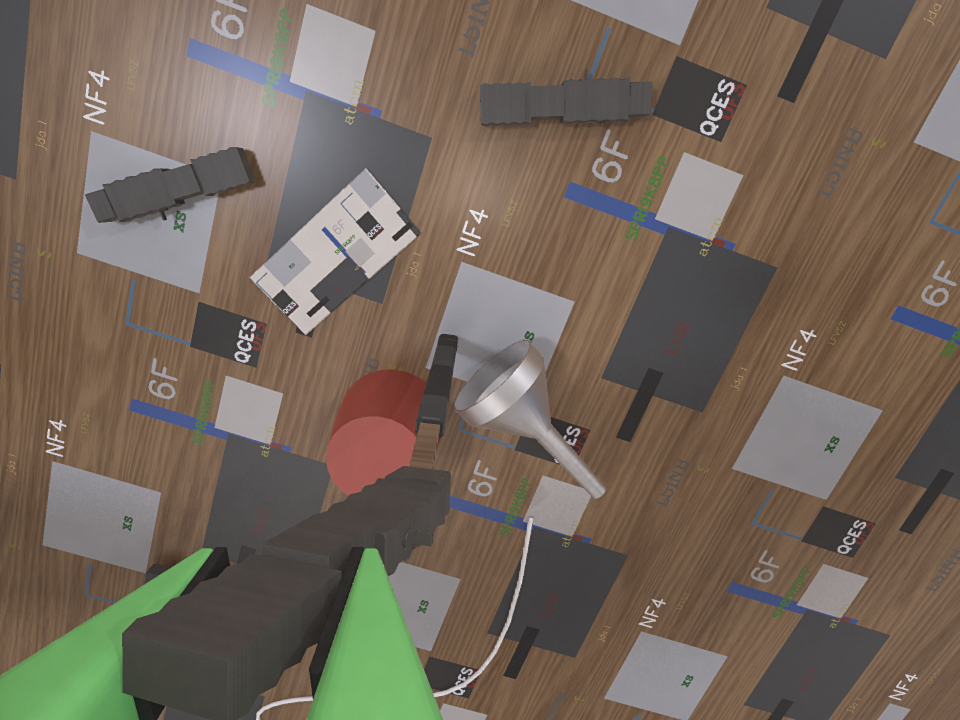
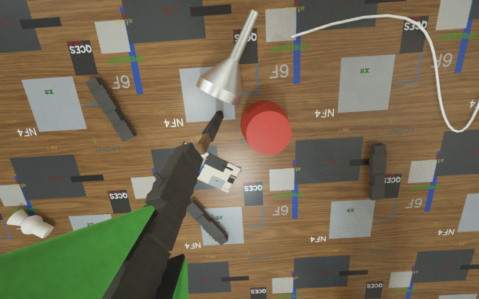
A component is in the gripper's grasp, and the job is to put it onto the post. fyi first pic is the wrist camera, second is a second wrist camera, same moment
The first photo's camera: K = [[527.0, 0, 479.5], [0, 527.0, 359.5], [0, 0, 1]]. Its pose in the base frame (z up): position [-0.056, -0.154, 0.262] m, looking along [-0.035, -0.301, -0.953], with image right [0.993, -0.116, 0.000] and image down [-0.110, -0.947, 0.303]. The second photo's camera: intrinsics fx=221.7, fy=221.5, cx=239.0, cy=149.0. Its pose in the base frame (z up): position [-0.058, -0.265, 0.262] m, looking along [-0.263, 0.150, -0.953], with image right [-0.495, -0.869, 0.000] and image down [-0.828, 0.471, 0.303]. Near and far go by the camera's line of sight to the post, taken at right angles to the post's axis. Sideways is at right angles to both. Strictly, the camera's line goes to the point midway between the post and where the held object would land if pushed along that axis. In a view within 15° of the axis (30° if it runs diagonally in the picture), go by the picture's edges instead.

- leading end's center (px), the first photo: (425, 489)
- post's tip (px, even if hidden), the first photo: (418, 479)
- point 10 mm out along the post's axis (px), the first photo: (414, 499)
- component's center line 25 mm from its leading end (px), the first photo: (377, 525)
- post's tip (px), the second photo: (200, 150)
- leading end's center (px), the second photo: (189, 153)
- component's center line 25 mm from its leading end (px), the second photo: (174, 188)
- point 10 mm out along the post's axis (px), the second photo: (197, 155)
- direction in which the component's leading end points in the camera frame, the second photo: [0.11, -0.62, 0.78]
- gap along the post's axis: 10 mm
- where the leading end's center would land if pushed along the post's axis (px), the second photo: (193, 147)
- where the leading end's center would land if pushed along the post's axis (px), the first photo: (429, 468)
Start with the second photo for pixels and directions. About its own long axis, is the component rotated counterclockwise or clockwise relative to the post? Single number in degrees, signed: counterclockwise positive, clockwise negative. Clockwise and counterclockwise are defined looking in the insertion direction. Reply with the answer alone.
+7
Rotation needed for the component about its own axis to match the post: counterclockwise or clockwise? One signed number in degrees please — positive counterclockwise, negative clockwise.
-7
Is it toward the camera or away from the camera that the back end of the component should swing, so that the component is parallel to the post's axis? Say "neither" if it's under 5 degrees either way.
toward
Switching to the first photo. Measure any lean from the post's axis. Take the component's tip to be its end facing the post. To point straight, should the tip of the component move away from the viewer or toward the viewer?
toward
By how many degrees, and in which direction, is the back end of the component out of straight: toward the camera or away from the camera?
11°, toward the camera
